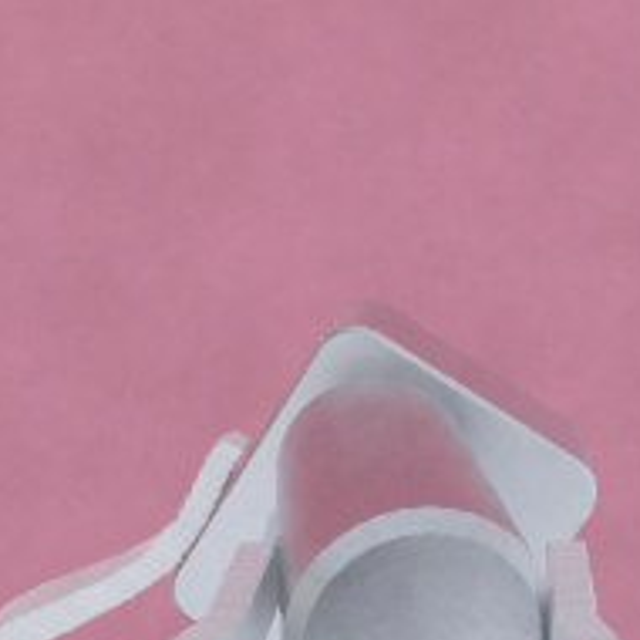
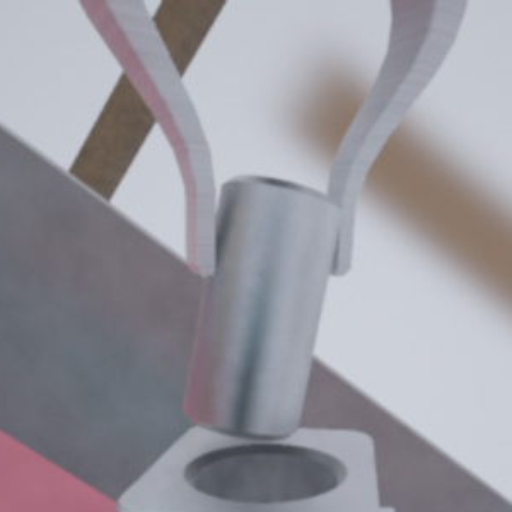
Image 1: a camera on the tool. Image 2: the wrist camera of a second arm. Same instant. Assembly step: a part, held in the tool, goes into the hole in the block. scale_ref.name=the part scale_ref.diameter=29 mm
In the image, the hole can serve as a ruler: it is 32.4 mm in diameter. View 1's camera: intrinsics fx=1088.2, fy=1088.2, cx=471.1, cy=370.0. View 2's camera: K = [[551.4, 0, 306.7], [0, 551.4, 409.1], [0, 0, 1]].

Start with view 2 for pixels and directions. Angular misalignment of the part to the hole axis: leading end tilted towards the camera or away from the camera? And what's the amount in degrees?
5 degrees towards
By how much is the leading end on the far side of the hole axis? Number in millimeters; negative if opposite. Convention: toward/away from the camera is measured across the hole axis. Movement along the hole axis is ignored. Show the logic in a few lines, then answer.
View 2: leading end at (239, 426), hole at (266, 469)
View 1: leading end at (371, 465), hole at (370, 567)
Let g be the gap along the axis, d the offset away from view 2's camera, and s the offset to the right in view 2
s ≈ -6.3 mm
In view 2 it looks 10.7 mm out along the axis: 0.93 g + 0.36 d + 0.01 s = 10.7
In view 1 it looks -14.9 mm out along the axis: 0.43 g - 0.9 d + 0.12 s = -14.9
Solving: g = 4.6 mm, d = 17.9 mm
=> 17.9
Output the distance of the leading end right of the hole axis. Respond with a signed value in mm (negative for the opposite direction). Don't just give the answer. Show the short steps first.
Leading end at (239, 426), hole at (266, 469)
Gap along the axis ≈ 4.6 mm
Pushed straight in, it lands at (239, 443)
Its miss has a component of 26.6 px left
Scale that way ≈ 4.21 px/mm
Offset = 26.6 / 4.21 = 6.3 mm
=> -6.3
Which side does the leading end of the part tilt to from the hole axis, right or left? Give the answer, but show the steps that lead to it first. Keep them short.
Leading end at (239, 426)
50 mm back along its center line: (277, 223)
If it were straight, that would be at (236, 216)
The difference has a component of 41.0 px right
At about 4.31 px/mm, that's 41.0 / 4.31 = 9.5 mm
Its rear end leans asin(9.5 / 50) = 11° that way, so its leading end points left
=> Left
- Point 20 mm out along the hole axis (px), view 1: (355, 626)
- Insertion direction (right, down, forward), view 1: [0.02, -0.25, 0.97]
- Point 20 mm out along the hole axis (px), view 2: (266, 381)
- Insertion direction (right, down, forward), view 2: [-0.02, 0.97, 0.25]
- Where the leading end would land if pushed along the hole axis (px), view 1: (375, 455)
